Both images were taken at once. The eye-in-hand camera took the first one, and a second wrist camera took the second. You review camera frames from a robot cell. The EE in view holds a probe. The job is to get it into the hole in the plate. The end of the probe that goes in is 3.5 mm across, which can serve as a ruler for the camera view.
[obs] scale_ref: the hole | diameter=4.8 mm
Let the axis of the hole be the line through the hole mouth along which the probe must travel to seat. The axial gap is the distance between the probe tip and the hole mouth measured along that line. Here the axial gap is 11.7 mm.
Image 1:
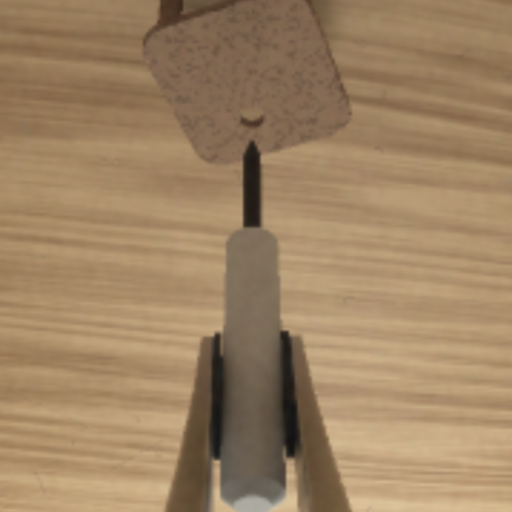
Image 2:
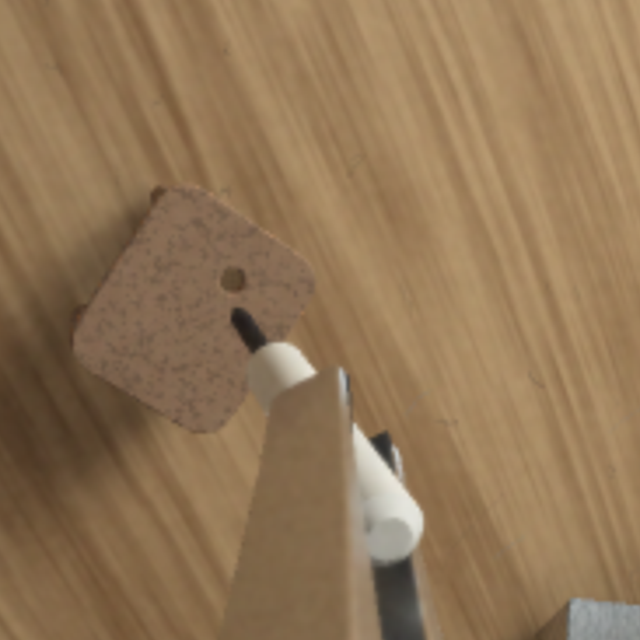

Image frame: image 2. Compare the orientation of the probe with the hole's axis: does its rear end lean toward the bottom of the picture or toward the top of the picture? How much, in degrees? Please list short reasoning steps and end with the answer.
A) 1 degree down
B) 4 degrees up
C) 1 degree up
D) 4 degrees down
Tip at (234, 309)
50 mm back along its center line: (306, 417)
If it were straight, that would be at (328, 393)
The difference has a component of 21.6 px toward the bottom of the picture
At about 6.94 px/mm, that's 21.6 / 6.94 = 3.1 mm
Its rear end leans asin(3.1 / 50) = 4° that way, so its tip points toward the top of the picture
So: D
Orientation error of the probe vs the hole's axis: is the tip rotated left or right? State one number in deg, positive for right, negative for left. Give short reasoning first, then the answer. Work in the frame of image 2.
Tip at (234, 309)
50 mm back along its center line: (306, 417)
If it were straight, that would be at (328, 393)
The difference has a component of 21.5 px left
At about 7.0 px/mm, that's 21.5 / 7.0 = 3.1 mm
Its rear end leans asin(3.1 / 50) = 4° that way, so its tip points right
So: 4
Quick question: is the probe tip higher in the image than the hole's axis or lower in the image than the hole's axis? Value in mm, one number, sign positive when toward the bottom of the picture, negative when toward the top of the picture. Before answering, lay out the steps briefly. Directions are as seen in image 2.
Tip at (234, 309), hole at (232, 281)
Gap along the axis ≈ 11.7 mm
Pushed straight in, it lands at (218, 294)
Its miss has a component of 11.9 px toward the bottom of the picture
Scale that way ≈ 5.22 px/mm
Offset = 11.9 / 5.22 = 2.3 mm
So: 2.3
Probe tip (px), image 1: (251, 140)
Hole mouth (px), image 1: (252, 117)
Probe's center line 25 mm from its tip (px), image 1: (252, 220)
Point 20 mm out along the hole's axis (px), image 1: (254, 181)
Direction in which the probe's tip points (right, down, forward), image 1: [0.00, -0.70, 0.72]
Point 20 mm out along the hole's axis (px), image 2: (262, 306)
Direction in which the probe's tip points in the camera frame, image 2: [-0.27, -0.31, 0.91]
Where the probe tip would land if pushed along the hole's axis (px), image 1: (250, 104)
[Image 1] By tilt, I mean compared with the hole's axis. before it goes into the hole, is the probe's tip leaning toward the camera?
no
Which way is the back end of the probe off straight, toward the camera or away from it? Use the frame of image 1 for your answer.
Toward the camera, by 5°.
